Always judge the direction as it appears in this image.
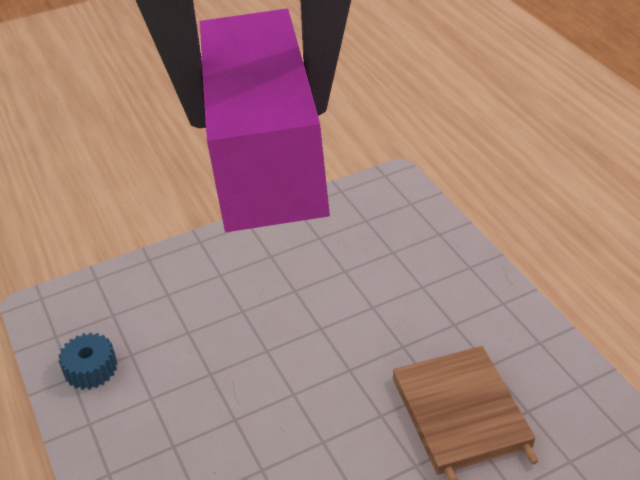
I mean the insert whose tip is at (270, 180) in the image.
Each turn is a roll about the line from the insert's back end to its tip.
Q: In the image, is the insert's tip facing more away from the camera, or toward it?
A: Toward
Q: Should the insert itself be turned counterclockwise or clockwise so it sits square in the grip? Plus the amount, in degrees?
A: Clockwise, 3°
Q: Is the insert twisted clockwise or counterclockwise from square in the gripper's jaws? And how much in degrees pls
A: Counterclockwise, 3°
